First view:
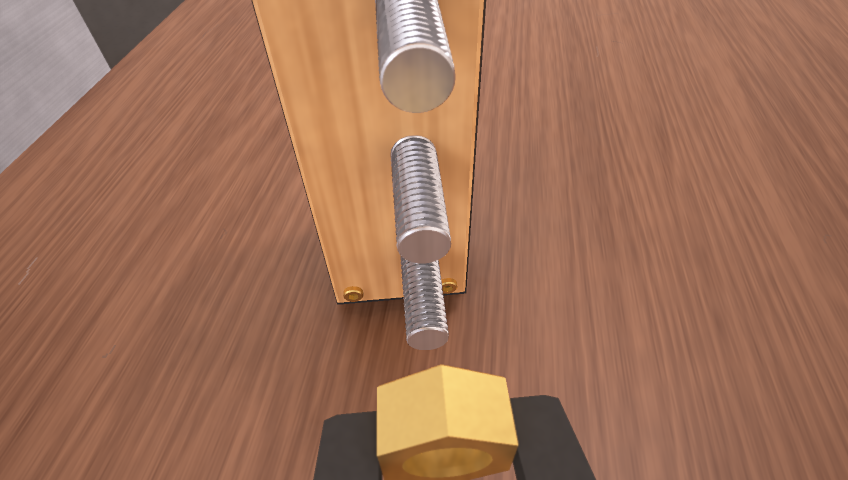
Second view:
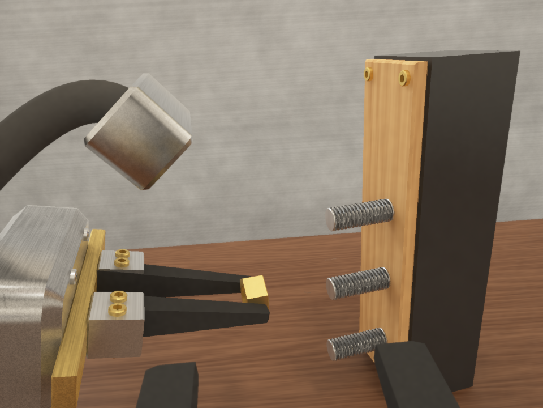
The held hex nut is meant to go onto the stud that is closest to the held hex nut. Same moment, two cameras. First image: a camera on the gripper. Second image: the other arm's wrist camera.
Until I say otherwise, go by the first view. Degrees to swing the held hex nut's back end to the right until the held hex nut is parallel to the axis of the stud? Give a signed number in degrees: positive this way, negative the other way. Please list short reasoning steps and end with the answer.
Leading end at [441, 395]
10 mm back along its center line: [448, 477]
If it were straight, that would be at [450, 476]
The difference has a component of 1.9 px to the left
At about 8.45 px/mm, that's 1.9 / 8.45 = 0.2 mm
Its back end leans asin(0.2 / 10) = 1° that way, so its leading end points to the right
Final answer: +1
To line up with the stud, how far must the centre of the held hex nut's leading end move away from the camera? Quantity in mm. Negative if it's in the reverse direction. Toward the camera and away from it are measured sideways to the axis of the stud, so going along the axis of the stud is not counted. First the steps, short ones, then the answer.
The first view: leading end at [441, 395], stud at [424, 247]
The second view: leading end at [264, 294], stud at [330, 289]
Let g be the gap along the axis, d the offset away from the first view's camera, and s the offset to the right in the first view
s ≈ -0.1 mm
In the first view it looks 19.7 mm out along the axis: 0.76 g + 0.65 d = 19.7
In the second view it looks -3.1 mm across the axis (down is positive): 0.86 d + 0.52 s = -3.1
Solving: g = 29.0 mm, d = -3.5 mm
Final answer: +3.5
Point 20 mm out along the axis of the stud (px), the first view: [436, 348]
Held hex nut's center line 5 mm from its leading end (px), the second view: [252, 296]
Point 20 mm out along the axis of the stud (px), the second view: [285, 298]
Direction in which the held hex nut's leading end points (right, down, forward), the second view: [0.97, -0.14, 0.21]
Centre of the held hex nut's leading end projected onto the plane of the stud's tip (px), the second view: [329, 281]
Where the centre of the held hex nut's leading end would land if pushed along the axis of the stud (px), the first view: [422, 233]
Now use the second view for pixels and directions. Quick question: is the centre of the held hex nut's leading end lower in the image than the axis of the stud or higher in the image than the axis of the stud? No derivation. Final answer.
Higher
